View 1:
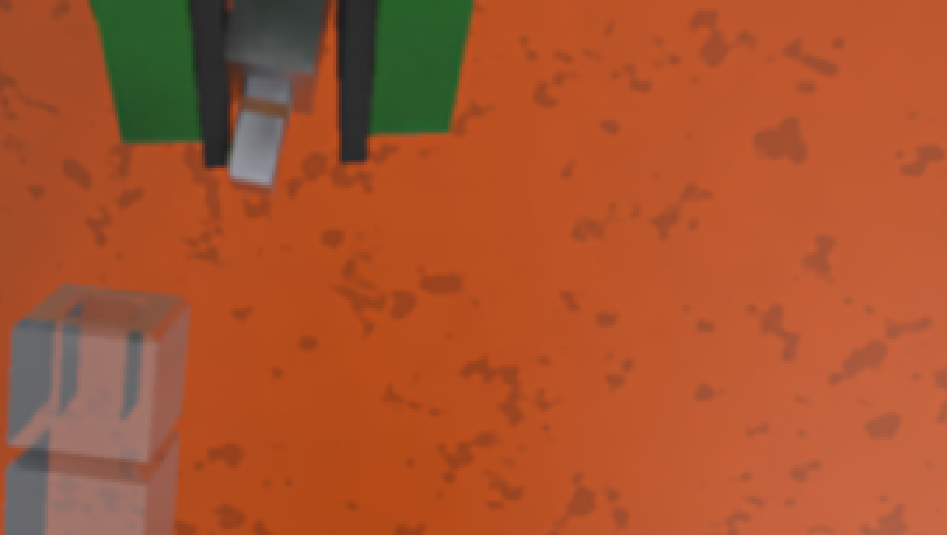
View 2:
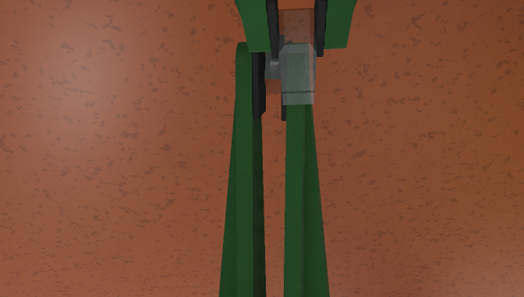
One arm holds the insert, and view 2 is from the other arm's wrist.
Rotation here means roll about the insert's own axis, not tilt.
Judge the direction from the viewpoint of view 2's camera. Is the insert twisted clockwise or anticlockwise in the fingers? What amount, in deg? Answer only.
Anticlockwise, 1°
